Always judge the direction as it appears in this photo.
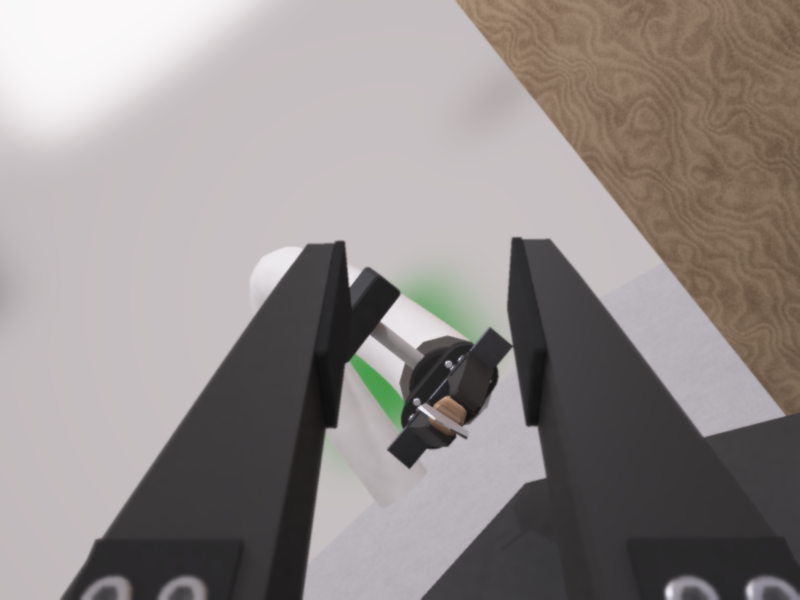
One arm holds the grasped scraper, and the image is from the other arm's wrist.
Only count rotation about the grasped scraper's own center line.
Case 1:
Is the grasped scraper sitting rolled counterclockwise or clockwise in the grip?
Counterclockwise
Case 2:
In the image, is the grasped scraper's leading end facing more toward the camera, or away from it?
Toward
